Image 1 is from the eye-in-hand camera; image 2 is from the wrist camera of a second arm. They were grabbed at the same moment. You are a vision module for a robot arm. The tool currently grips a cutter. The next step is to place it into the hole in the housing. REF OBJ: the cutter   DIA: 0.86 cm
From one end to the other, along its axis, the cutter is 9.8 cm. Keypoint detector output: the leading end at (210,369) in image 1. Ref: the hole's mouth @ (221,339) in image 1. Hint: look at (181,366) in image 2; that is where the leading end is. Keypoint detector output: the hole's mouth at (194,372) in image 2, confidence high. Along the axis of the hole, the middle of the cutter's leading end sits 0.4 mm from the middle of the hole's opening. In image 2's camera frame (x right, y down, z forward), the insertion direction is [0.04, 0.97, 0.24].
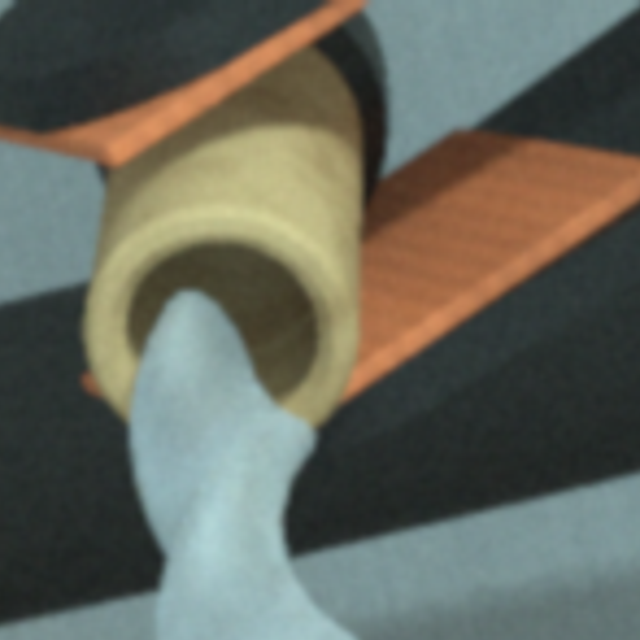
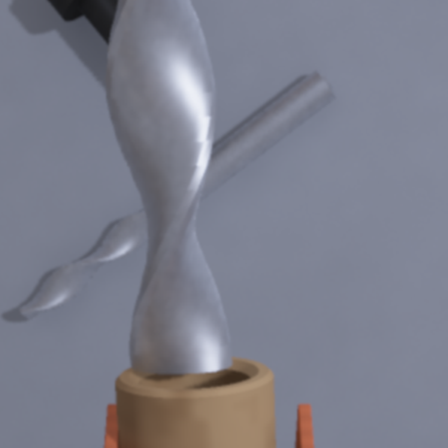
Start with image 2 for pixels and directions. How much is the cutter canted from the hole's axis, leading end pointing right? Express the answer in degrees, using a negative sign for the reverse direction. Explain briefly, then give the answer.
Leading end at (181,366)
20 mm back along its center line: (163,128)
If it were straight, that would be at (169,125)
The difference has a component of 5.8 px left
At about 12.51 px/mm, that's 5.8 / 12.51 = 0.5 mm
Its rear end leans asin(0.5 / 20) = 1° that way, so its leading end points right
=> 1

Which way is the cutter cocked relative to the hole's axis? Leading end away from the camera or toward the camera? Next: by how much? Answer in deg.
away, 6 degrees

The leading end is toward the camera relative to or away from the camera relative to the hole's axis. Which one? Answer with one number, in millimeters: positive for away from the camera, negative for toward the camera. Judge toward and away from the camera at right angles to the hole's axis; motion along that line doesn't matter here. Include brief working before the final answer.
Image 2: leading end at (181,366), hole at (194,372)
Image 1: leading end at (210,369), hole at (221,339)
Let g be the gap along the axis, d the offset away from image 2's camera, and s the offset to the right in image 2
s ≈ -1.0 mm
In image 2 it looks 0.6 mm out along the axis: 0.97 g + 0.24 d = 0.6
In image 1 it looks -0.4 mm across the axis (right is positive): -0.84 d - 0.54 s = -0.4
Solving: g = 0.3 mm, d = 1.1 mm
=> 1.1

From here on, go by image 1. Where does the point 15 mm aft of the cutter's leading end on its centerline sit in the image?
(233,501)

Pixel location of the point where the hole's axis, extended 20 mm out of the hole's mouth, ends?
(206,528)

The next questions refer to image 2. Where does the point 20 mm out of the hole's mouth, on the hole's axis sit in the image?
(182,130)

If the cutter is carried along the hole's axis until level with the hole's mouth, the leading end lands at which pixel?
(181,370)

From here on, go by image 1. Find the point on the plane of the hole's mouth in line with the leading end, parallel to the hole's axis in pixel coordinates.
(211,366)

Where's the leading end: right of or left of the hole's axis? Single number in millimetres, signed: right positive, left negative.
-0.4

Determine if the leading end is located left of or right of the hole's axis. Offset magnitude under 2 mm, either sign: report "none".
none
